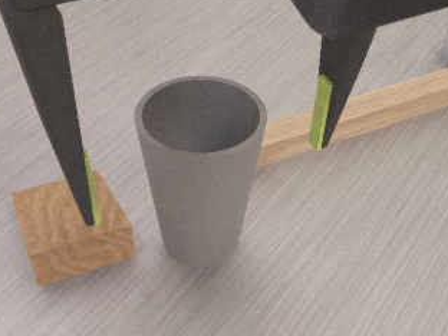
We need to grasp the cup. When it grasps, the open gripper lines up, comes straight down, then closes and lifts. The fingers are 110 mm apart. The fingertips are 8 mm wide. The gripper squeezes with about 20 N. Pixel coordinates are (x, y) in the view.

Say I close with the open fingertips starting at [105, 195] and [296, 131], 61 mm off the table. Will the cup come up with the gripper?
Yes.
